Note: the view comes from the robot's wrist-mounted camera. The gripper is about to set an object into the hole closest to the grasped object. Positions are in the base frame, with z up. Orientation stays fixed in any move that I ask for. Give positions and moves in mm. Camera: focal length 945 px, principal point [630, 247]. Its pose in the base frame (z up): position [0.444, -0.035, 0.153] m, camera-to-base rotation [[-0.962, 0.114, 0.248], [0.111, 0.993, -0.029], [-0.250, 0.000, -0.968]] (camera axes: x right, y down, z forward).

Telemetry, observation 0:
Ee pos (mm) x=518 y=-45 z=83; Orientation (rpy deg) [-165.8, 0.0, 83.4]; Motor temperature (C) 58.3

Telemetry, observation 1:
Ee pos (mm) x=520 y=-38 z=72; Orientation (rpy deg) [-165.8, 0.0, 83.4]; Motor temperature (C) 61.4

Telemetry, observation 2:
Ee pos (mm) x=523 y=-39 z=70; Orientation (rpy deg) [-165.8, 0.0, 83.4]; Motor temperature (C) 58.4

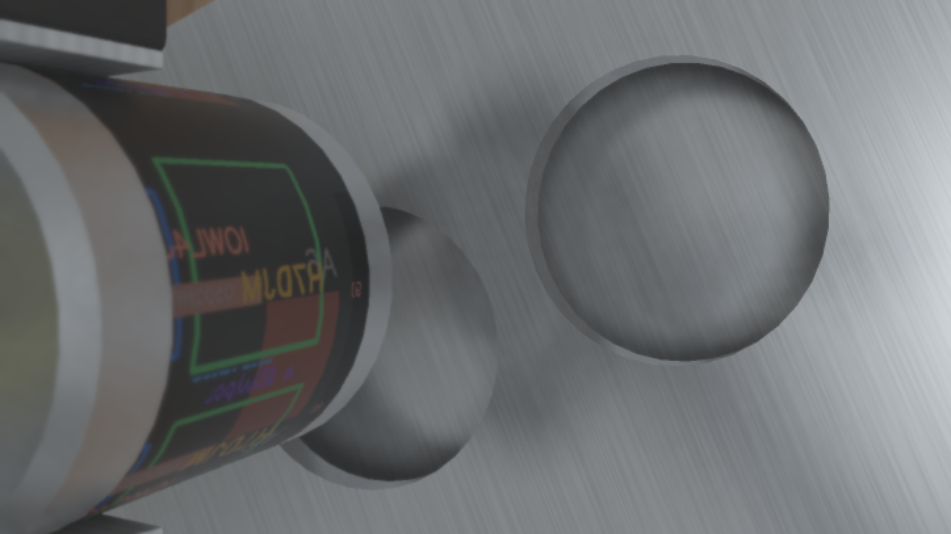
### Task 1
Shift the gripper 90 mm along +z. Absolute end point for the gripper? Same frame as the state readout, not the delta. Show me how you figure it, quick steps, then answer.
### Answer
Now at x=523 y=-39 z=70
Move by x=0 y=0 z=90
x: 523 + 0 = 523
y: -39 + 0 = -39
z: 70 + 90 = 160
Answer: x=523 y=-39 z=160
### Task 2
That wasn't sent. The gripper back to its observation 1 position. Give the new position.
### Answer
x=520 y=-38 z=72
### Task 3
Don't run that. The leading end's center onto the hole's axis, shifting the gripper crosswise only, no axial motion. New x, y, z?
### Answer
x=525 y=-26 z=70
